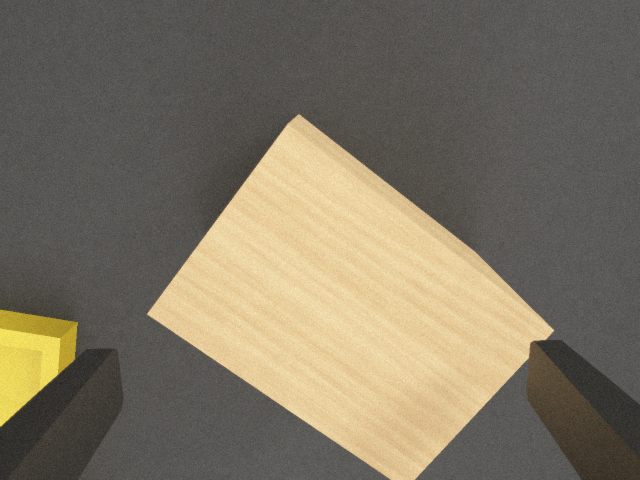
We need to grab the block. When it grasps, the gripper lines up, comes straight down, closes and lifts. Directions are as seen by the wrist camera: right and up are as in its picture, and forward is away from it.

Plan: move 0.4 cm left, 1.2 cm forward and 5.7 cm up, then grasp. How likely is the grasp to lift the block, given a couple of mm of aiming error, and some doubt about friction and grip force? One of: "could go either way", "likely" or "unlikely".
unlikely

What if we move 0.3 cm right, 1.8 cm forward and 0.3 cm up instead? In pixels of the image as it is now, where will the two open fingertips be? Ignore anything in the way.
[158, 346] and [515, 339]
